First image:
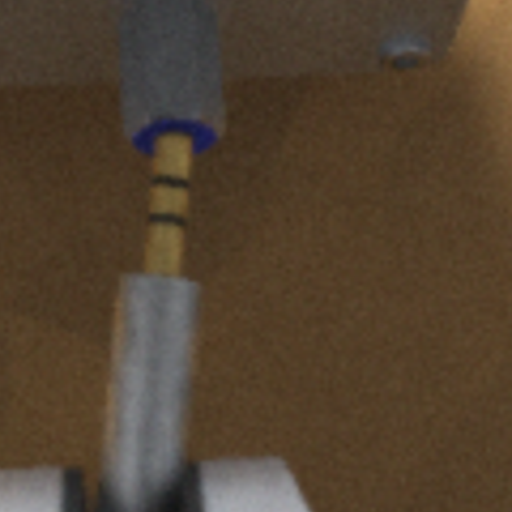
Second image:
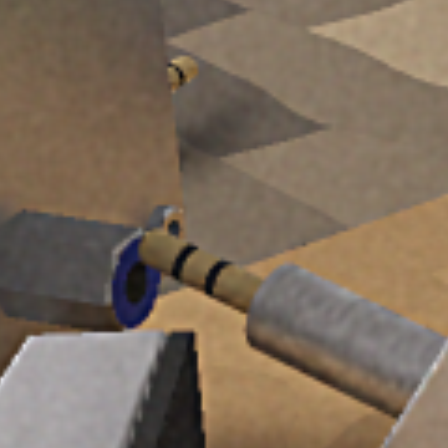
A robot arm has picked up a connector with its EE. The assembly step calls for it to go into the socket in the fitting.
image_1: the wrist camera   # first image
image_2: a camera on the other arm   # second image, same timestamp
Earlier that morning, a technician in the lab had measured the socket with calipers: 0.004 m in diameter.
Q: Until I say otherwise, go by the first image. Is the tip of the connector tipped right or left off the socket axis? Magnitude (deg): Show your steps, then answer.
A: Tip at (175, 135)
30 mm back along its center line: (144, 449)
If it were straight, that would be at (192, 439)
The difference has a component of 49.2 px left
At about 10.64 px/mm, that's 49.2 / 10.64 = 4.6 mm
Its rear end leans asin(4.6 / 30) = 9° that way, so its tip points right
So: Right, 9°
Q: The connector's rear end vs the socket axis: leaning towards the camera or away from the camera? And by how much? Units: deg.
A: Away, 12°
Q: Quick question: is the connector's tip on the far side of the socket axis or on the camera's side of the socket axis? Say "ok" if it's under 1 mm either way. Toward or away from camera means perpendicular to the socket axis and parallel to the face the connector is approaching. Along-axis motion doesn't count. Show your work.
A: The first image: tip at (175, 135), socket at (174, 138)
The second image: tip at (146, 244), socket at (136, 282)
Let g be the gap along the axis, d the offset away from the first image's camera, and s the offset to the right in the first image
s ≈ 0.1 mm
In the first image it looks -0.3 mm out along the axis: 0.9 g + 0.43 d = -0.3
In the second image it looks -3.6 mm across the axis (down is positive): 0.85 d - 0.52 s = -3.6
Solving: g = 1.7 mm, d = -4.2 mm
So: Camera's side
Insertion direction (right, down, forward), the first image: [-0.06, -0.98, 0.18]
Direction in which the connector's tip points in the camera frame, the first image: [0.10, -0.99, -0.03]
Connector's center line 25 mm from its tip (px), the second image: (377, 356)
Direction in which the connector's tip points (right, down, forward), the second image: [-0.85, -0.42, 0.31]
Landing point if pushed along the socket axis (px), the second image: (130, 241)
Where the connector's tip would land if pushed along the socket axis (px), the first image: (174, 119)
